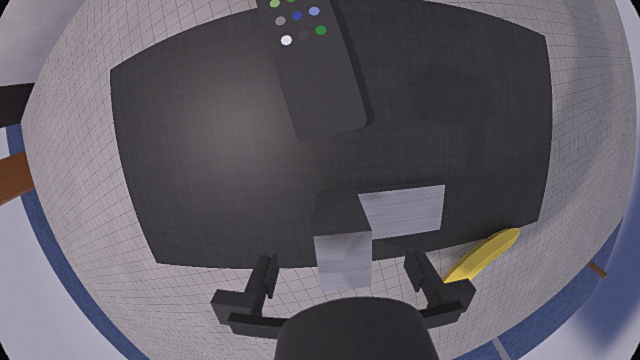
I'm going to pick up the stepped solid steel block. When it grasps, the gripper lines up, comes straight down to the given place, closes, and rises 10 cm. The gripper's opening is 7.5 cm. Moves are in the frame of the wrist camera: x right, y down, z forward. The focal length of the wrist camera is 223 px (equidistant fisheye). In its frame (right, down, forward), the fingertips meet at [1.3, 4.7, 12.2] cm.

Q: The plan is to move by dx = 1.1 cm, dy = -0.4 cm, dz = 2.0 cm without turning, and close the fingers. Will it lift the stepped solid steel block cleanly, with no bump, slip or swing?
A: Yes.
